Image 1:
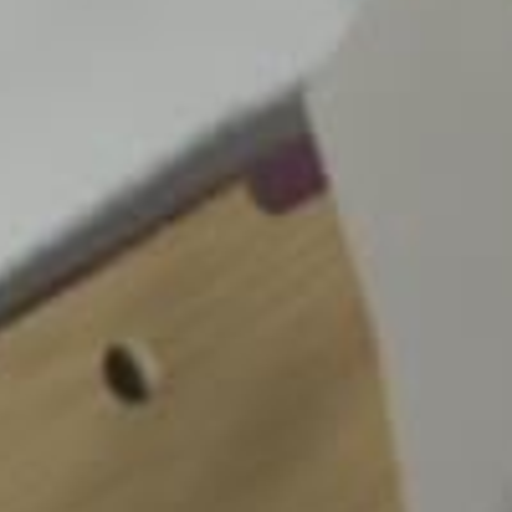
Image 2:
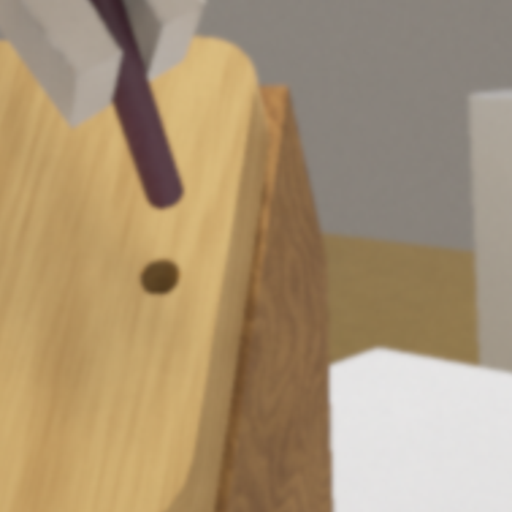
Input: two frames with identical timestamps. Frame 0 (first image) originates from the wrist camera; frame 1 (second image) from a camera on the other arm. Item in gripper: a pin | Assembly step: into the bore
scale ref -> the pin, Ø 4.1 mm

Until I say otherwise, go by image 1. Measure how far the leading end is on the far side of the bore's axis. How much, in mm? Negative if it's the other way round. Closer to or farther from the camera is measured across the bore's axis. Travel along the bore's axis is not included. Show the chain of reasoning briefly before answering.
Image 1: leading end at (270, 189), bore at (130, 372)
Image 2: leading end at (164, 192), bore at (159, 277)
Let g be the gap along the axis, d the offset away from image 1's camera, and s the offset downward in image 1
s ≈ -6.6 mm
In image 1 it looks 15.5 mm out along the axis: 0.55 g + 0.84 d + 0.03 s = 15.5
In image 2 it looks 7.6 mm out along the axis: 0.59 g - 0.69 d + 0.42 s = 7.6
Solving: g = 22.3 mm, d = 4.1 mm
=> 4.1
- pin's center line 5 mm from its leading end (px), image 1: (307, 167)
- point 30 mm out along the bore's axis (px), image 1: (340, 264)
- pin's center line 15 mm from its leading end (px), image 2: (132, 97)
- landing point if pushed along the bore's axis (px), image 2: (205, 313)
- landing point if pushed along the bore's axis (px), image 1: (126, 274)

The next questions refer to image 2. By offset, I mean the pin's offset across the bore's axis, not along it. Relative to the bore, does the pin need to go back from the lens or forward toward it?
Back from the lens, 6.9 mm.
